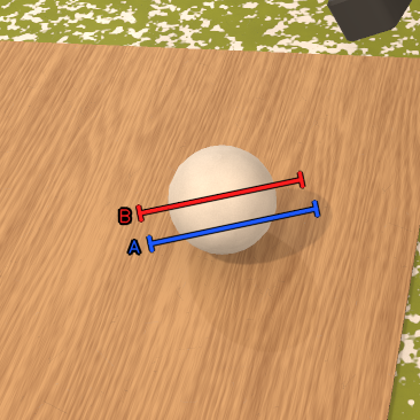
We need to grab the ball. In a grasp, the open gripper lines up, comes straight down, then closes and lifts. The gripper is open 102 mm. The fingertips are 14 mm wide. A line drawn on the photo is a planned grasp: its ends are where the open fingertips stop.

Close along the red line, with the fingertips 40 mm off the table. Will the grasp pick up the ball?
Yes
